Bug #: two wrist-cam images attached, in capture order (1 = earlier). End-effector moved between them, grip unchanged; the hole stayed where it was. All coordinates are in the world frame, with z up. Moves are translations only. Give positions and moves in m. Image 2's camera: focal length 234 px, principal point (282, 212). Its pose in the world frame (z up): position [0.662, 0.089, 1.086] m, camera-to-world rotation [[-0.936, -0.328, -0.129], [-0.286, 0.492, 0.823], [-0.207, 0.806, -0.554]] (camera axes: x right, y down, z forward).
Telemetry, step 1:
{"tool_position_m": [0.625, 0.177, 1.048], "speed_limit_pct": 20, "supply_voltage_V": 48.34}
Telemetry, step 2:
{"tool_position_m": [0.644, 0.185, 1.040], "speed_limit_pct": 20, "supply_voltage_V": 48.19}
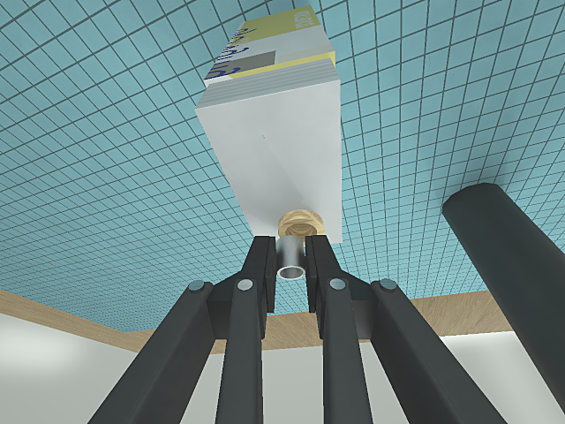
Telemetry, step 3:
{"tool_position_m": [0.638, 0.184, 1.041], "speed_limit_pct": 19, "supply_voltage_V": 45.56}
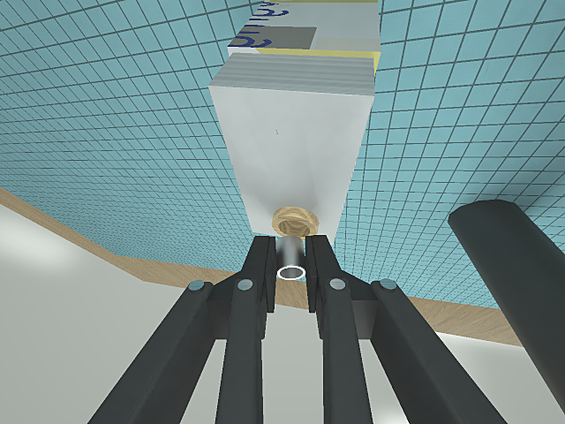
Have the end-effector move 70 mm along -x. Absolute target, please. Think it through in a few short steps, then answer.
Now at [0.638, 0.184, 1.041]
Move by [-0.070, 0.000, 0.000]
x: 0.638 - 0.070 = 0.568
y: 0.184 + 0.000 = 0.184
z: 1.041 + 0.000 = 1.041
So: [0.568, 0.184, 1.041]

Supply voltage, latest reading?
45.56 V
